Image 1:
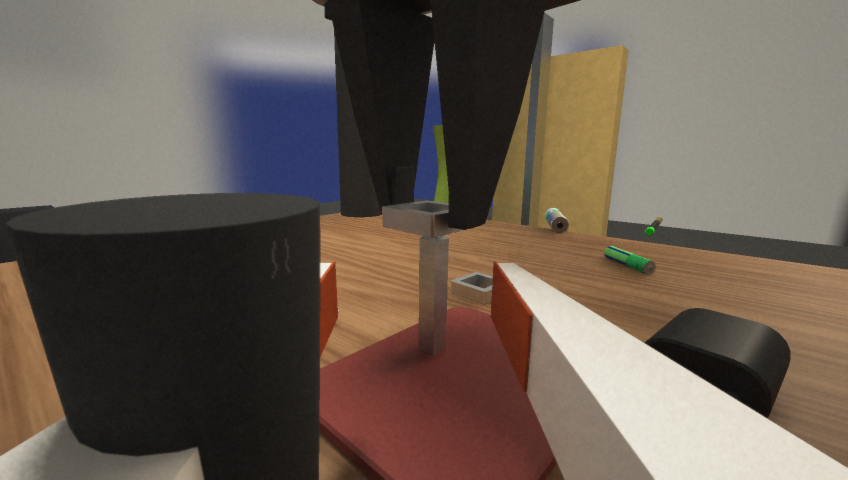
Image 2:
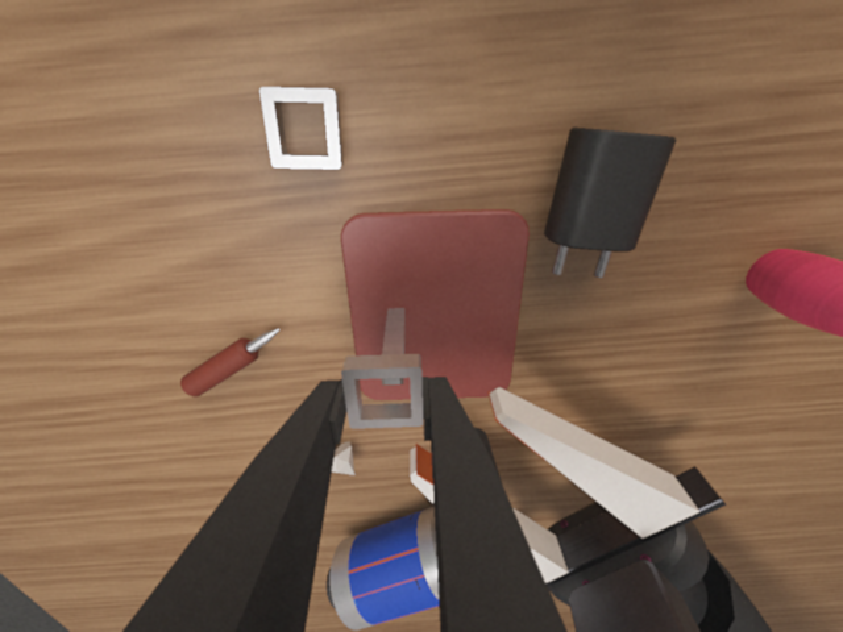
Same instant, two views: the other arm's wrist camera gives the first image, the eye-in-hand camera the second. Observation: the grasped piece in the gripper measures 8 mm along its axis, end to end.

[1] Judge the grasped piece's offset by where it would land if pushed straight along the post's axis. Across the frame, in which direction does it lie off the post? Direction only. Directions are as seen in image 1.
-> left
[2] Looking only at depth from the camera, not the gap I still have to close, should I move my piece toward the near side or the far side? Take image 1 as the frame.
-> Toward the near side.
